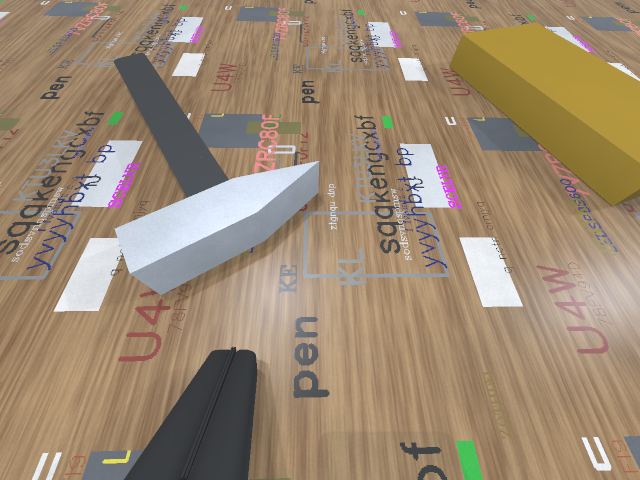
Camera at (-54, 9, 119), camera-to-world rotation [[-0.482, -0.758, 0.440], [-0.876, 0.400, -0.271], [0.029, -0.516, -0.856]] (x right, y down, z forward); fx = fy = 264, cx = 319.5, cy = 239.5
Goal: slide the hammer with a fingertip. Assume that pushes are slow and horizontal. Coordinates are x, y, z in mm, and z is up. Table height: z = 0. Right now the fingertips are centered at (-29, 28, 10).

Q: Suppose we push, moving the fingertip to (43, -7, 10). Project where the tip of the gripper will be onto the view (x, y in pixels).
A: (253, 195)

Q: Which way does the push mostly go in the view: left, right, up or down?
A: up

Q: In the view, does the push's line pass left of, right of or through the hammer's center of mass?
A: Right of it

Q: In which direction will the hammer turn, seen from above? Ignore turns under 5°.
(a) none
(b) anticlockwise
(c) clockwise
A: b

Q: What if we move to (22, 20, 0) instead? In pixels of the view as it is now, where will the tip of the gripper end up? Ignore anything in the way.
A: (221, 255)
